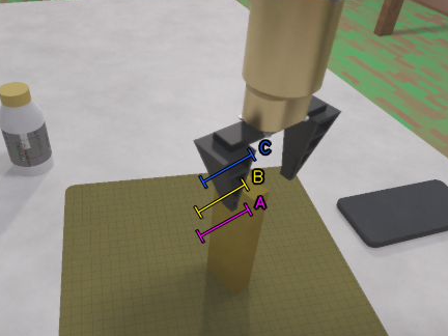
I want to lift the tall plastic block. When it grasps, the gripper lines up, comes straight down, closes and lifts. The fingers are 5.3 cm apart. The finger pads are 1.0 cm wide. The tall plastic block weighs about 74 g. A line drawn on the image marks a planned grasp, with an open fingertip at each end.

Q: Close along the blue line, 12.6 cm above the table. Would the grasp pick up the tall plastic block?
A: No.
